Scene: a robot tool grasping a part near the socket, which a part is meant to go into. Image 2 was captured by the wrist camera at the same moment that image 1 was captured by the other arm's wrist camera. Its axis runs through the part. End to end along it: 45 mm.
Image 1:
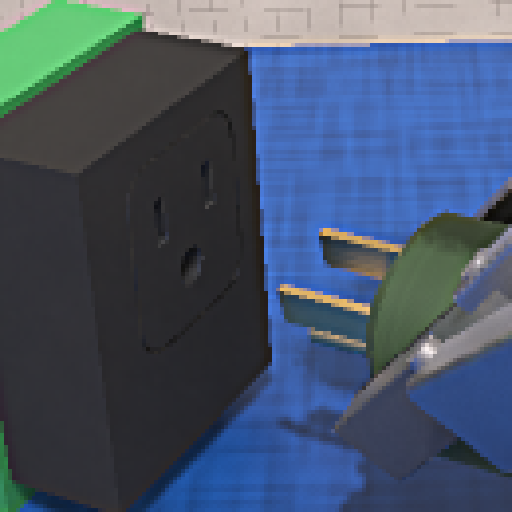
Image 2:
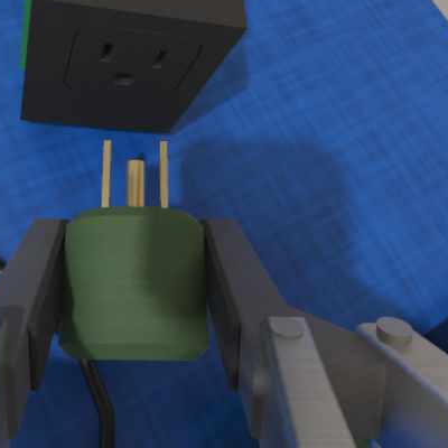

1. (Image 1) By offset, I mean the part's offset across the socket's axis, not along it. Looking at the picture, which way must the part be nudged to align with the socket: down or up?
Up
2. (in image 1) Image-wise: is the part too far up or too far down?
Too far down
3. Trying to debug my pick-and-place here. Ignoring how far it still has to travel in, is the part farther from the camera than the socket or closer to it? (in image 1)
Farther
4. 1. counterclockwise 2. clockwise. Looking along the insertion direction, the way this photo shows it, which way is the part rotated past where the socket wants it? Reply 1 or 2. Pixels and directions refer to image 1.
1
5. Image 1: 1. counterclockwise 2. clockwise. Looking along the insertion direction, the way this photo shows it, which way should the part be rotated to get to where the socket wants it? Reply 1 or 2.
2
